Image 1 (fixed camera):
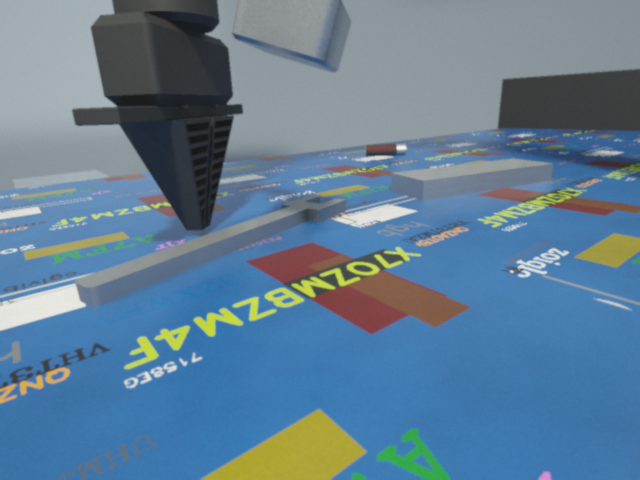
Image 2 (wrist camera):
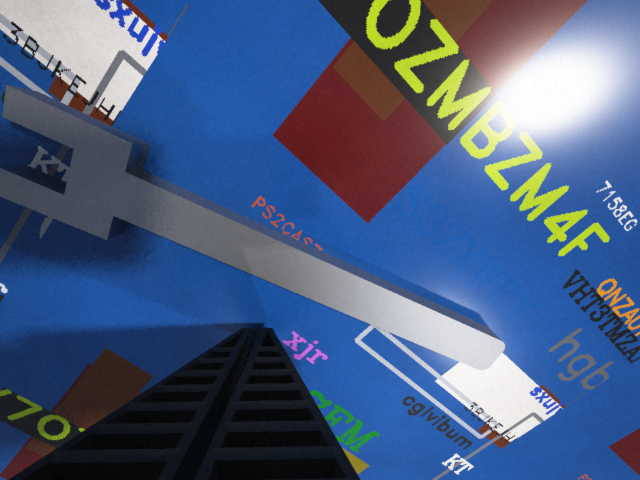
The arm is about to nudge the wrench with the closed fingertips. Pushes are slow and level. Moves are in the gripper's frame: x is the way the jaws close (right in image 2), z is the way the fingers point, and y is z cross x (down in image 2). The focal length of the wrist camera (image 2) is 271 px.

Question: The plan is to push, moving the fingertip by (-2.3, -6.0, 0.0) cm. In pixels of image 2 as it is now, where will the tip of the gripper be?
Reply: (157, 155)

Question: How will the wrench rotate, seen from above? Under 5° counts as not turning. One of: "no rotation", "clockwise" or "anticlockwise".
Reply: clockwise

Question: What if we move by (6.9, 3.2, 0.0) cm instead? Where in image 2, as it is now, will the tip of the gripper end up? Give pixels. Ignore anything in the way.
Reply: (446, 407)

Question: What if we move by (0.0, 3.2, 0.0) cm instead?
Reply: (264, 410)

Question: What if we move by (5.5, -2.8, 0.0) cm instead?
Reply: (428, 260)

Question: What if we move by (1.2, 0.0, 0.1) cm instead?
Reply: (294, 336)

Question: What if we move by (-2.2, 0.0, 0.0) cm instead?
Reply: (191, 340)

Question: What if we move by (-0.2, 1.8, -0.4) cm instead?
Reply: (254, 392)
